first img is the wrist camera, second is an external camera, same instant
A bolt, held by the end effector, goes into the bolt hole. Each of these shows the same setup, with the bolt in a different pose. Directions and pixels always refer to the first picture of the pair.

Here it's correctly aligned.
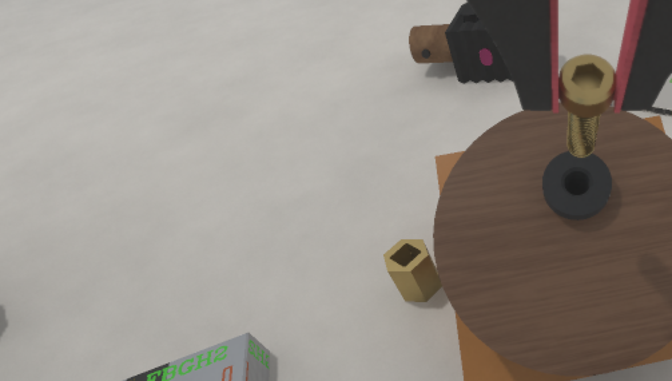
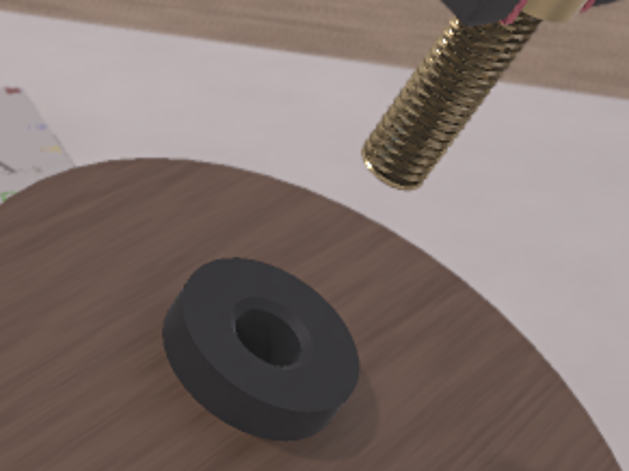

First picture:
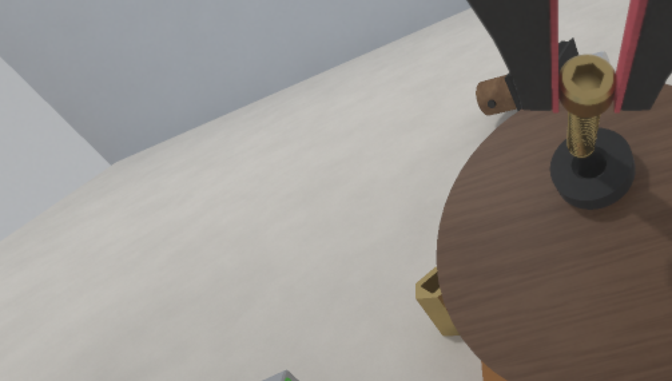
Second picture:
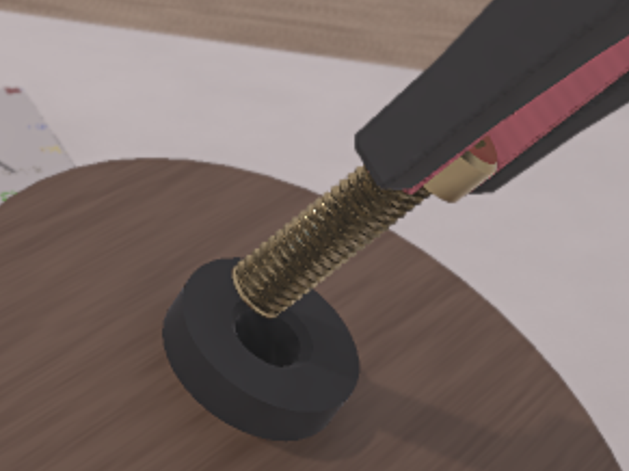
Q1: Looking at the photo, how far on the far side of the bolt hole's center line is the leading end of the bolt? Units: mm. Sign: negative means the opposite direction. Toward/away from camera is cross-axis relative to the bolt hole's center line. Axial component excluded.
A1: +4.5
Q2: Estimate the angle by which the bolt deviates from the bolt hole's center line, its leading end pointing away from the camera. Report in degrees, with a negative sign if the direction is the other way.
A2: +14
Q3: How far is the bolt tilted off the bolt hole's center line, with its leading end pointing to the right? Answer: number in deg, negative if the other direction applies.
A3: -12

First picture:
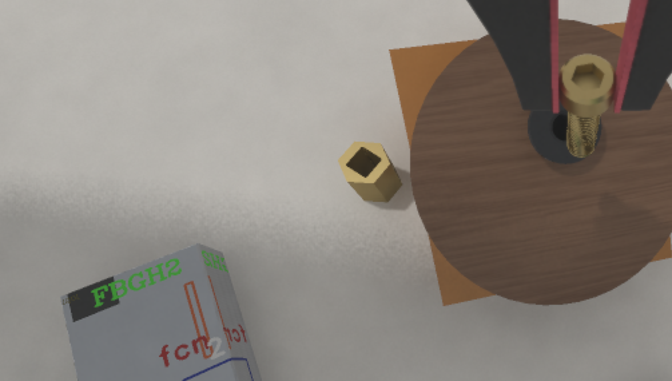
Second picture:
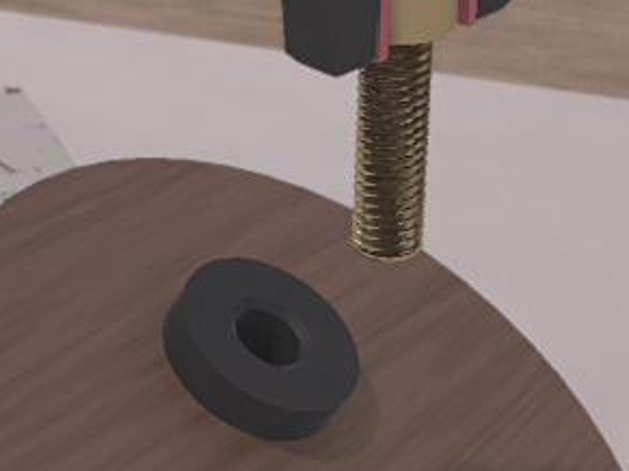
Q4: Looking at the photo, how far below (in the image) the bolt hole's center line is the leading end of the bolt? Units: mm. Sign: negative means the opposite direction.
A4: +5.3
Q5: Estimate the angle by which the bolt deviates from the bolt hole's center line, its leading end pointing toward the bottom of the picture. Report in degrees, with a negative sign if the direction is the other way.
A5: +27
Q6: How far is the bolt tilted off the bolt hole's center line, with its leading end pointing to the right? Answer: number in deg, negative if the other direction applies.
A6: +10

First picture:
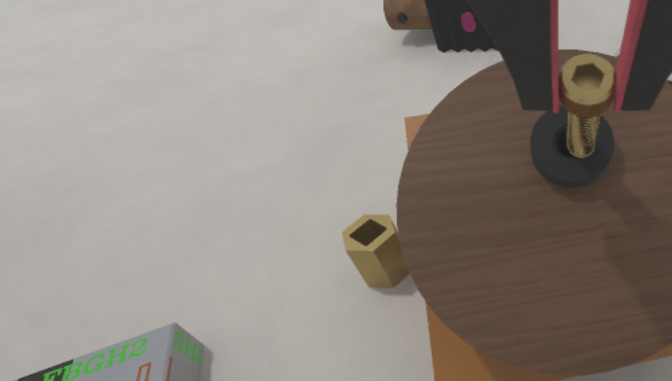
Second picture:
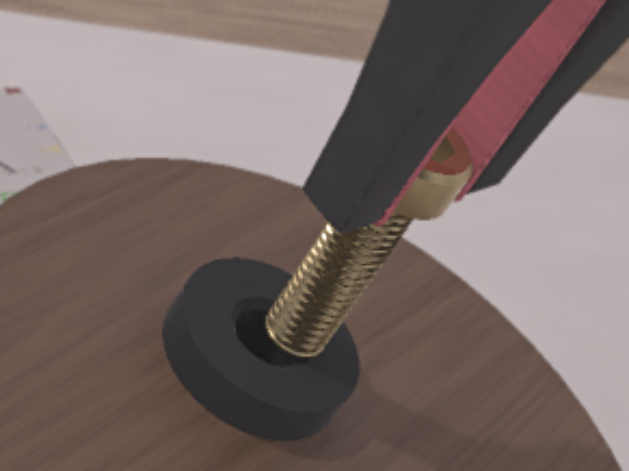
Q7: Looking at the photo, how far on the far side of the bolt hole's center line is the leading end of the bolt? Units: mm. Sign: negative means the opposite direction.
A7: -1.0
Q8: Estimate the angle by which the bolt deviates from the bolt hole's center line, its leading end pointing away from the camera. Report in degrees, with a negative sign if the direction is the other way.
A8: 0
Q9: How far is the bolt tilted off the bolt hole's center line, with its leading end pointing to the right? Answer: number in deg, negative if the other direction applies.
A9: +2
